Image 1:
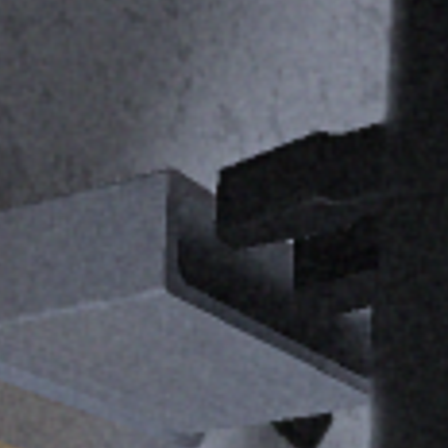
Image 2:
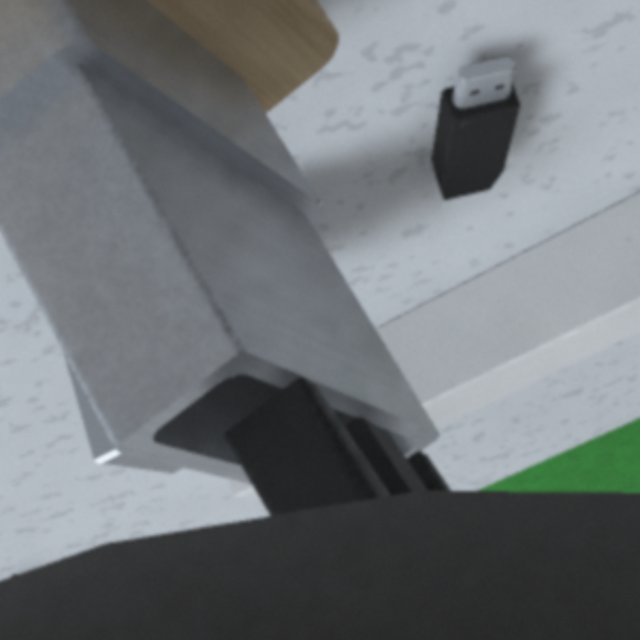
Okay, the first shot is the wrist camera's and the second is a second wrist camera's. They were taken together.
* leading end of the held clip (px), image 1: (310, 271)
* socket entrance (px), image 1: (290, 298)
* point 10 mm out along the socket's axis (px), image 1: (370, 283)
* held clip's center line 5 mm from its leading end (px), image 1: (349, 261)
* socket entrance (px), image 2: (301, 441)
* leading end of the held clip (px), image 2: (338, 447)
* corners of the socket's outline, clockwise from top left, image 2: (143, 440), (235, 370), (421, 443), (350, 494)
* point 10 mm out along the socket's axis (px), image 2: (356, 535)
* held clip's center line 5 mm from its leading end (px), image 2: (367, 493)
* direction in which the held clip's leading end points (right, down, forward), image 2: [-0.54, -0.80, 0.26]
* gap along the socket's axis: 2.5 mm
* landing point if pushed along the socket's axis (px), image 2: (324, 424)
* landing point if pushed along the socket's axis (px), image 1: (290, 275)

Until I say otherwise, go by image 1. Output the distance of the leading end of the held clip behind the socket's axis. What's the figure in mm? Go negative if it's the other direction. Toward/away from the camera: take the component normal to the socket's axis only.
1.1

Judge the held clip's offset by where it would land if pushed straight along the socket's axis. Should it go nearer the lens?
Yes

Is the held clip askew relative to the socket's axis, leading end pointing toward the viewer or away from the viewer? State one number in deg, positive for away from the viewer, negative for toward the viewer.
-1

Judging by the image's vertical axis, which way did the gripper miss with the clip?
Up

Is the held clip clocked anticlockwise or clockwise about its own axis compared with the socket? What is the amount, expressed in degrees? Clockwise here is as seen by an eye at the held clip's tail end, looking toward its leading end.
clockwise, 5 deg

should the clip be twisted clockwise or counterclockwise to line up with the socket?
counterclockwise

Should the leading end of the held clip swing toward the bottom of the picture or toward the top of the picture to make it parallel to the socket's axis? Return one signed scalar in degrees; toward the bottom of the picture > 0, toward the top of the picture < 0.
-2

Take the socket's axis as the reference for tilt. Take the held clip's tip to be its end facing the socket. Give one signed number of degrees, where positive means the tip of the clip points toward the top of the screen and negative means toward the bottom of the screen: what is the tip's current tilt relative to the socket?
-2
